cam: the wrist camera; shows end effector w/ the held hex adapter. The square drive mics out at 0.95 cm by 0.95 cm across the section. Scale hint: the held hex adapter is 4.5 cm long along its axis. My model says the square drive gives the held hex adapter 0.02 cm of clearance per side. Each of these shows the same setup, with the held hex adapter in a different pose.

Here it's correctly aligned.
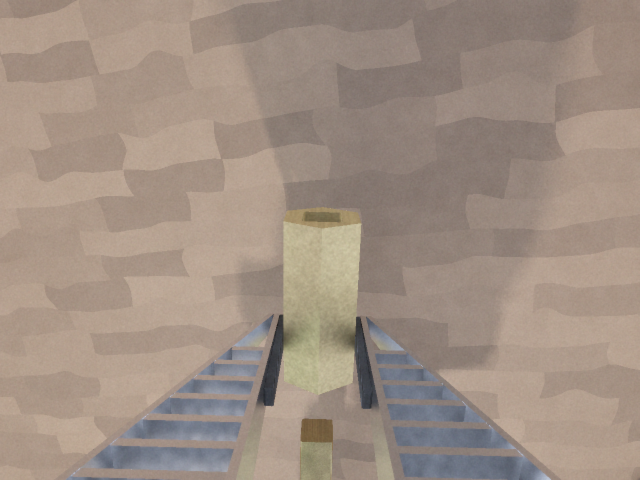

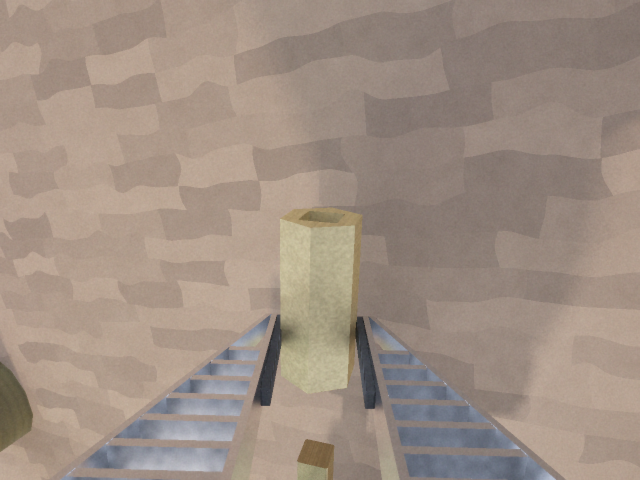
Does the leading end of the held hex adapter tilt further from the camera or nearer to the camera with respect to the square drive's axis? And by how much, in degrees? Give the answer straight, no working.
0°

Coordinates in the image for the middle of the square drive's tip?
[316, 453]

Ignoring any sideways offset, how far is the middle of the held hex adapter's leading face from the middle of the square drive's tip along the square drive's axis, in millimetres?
29.0 mm

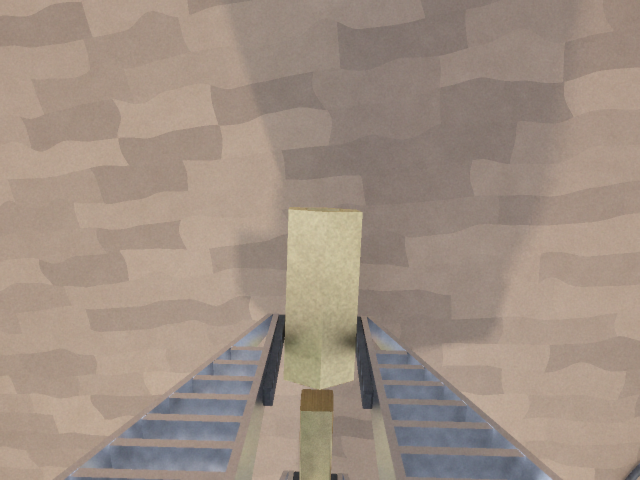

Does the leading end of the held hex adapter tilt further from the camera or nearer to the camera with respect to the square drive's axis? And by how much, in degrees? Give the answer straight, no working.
nearer, 11°

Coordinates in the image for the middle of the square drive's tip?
[317, 400]

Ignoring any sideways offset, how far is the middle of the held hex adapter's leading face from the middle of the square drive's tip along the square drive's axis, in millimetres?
11.0 mm

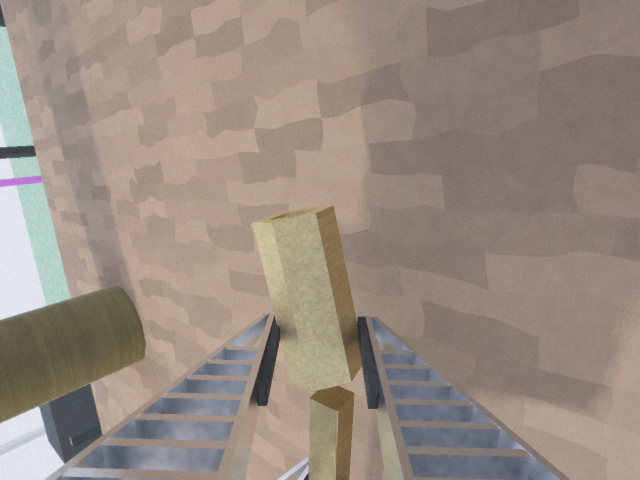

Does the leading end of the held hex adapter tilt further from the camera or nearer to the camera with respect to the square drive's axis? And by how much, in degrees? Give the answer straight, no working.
nearer, 6°

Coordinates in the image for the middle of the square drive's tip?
[332, 395]

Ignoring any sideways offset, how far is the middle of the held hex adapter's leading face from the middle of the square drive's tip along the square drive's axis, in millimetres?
7.4 mm

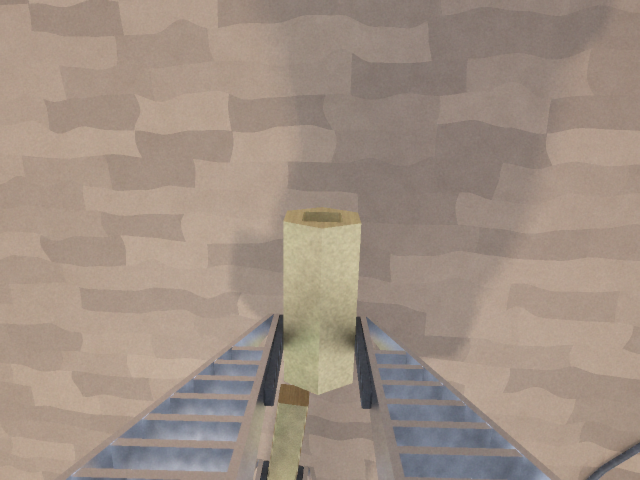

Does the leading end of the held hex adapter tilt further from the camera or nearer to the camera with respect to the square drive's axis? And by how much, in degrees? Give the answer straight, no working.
further, 1°

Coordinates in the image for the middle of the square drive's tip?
[294, 394]

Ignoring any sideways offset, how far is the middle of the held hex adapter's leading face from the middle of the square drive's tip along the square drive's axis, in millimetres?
15.9 mm
